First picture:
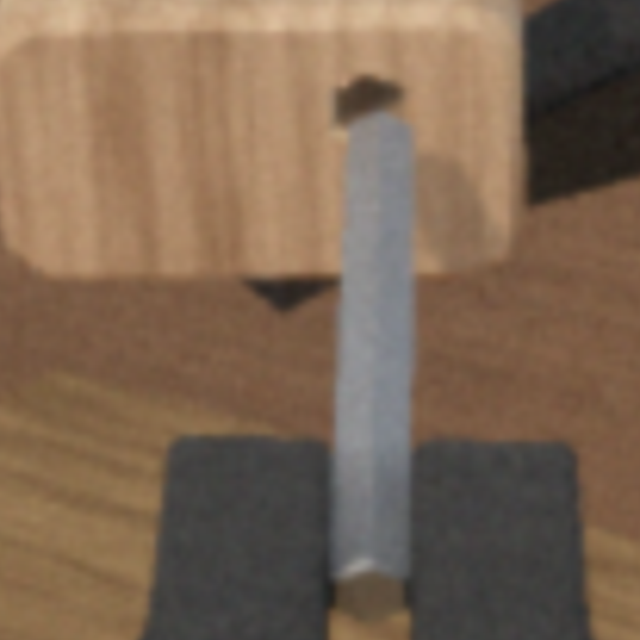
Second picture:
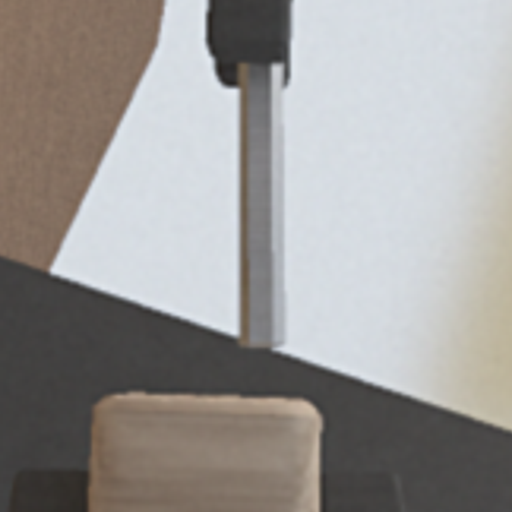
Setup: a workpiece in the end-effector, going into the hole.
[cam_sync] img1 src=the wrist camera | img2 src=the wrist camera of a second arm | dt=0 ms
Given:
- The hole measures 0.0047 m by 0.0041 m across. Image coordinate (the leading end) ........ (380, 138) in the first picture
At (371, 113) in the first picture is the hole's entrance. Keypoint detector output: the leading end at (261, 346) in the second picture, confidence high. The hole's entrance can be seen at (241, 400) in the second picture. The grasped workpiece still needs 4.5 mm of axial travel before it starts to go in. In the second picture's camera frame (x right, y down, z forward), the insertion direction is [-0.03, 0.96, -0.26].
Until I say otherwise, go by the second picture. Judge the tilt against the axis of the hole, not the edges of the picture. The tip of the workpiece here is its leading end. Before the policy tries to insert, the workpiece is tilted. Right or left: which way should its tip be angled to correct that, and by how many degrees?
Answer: Left, 2 degrees
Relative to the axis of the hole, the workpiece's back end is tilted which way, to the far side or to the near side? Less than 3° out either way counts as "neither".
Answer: neither
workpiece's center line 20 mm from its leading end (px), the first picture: (374, 403)
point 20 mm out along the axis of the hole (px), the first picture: (364, 357)
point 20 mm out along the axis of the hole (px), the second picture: (247, 168)
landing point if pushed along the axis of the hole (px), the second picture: (260, 401)
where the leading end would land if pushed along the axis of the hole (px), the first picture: (381, 88)
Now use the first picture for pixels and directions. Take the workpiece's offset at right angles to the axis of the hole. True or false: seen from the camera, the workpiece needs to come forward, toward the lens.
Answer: False
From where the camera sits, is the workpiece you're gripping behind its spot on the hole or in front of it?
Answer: In front
